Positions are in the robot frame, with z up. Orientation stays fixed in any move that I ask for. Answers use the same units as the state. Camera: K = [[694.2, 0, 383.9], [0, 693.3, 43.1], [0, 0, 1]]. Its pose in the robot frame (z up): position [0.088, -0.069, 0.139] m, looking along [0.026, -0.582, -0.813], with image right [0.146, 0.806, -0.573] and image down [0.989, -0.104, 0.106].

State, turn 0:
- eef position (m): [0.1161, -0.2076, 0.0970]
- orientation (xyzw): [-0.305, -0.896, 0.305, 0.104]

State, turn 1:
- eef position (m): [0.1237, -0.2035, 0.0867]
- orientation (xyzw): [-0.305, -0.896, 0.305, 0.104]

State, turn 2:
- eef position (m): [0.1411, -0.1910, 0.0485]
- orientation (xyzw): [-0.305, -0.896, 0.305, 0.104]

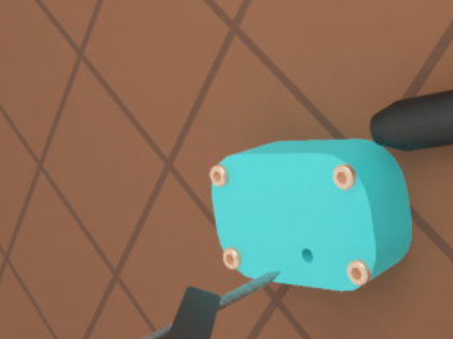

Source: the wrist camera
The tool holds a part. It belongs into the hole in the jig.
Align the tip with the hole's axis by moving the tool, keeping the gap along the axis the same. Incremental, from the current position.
[-0.0003, 0.0000, 0.0000]
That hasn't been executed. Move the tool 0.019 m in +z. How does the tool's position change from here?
[0.0000, 0.0000, 0.0190]
